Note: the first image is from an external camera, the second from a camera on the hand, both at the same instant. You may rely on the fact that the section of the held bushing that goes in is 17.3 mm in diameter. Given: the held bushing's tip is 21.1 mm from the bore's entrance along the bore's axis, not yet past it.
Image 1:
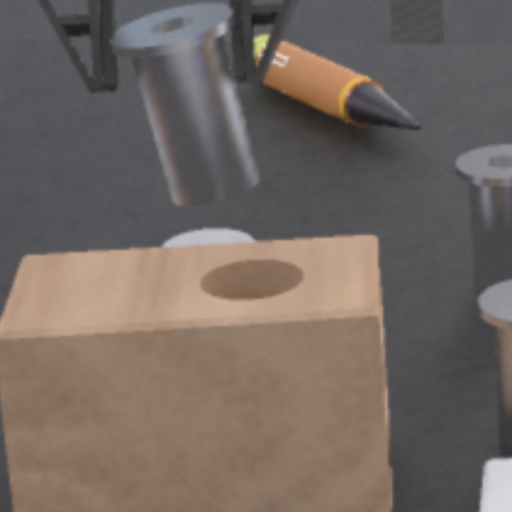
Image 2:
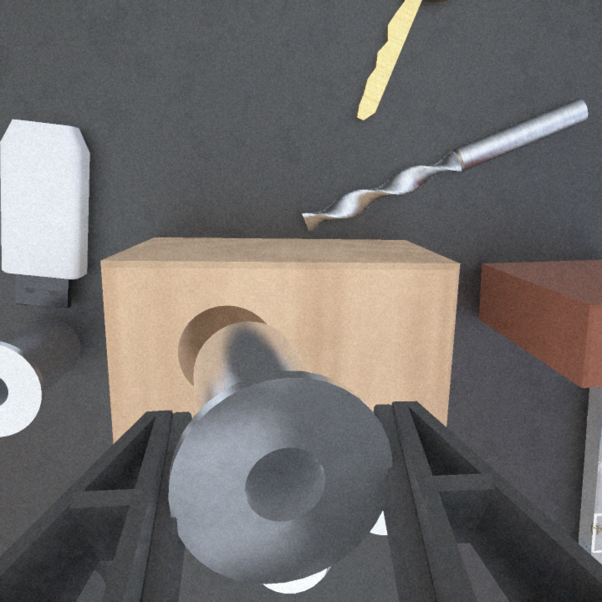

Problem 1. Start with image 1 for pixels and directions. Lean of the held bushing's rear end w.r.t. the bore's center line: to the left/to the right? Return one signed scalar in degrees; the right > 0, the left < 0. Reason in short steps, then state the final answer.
Tip at (216, 187)
30 mm back along its center line: (175, 41)
If it were straight, that would be at (203, 37)
The difference has a component of 27.9 px to the left
At about 5.42 px/mm, that's 27.9 / 5.42 = 5.1 mm
Its rear end leans asin(5.1 / 30) = 10° that way, so its tip points to the right
So: -10

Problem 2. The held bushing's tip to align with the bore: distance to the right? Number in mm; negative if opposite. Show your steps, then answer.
Tip at (216, 187), bore at (252, 279)
Gap along the axis ≈ 21.1 mm
Pushed straight in, it lands at (224, 288)
Its miss has a component of 28.2 px to the left
Scale that way ≈ 5.18 px/mm
Offset = 28.2 / 5.18 = 5.4 mm
So: 5.4
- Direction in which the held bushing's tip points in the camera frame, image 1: [0.18, 0.92, 0.34]
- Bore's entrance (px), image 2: (227, 353)
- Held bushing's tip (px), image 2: (247, 372)
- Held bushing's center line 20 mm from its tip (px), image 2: (266, 427)
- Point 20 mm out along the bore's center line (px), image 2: (217, 391)
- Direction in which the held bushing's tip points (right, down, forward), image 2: [-0.22, -0.22, 0.95]
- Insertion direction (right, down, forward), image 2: [-0.05, -0.22, 0.97]
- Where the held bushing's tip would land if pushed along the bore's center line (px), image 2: (253, 335)

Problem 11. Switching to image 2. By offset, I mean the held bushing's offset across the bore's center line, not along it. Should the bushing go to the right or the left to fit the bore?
It should go to the left.
